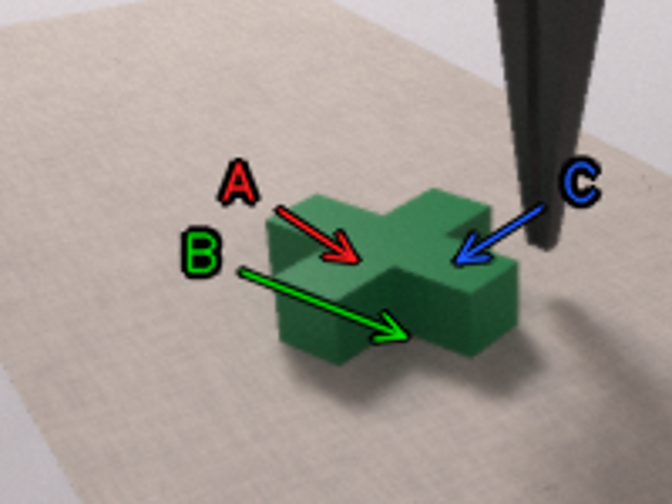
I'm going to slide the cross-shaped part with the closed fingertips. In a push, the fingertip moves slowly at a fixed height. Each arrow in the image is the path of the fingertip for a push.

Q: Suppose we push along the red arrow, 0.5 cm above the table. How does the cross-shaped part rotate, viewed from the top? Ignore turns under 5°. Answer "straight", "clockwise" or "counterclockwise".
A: straight
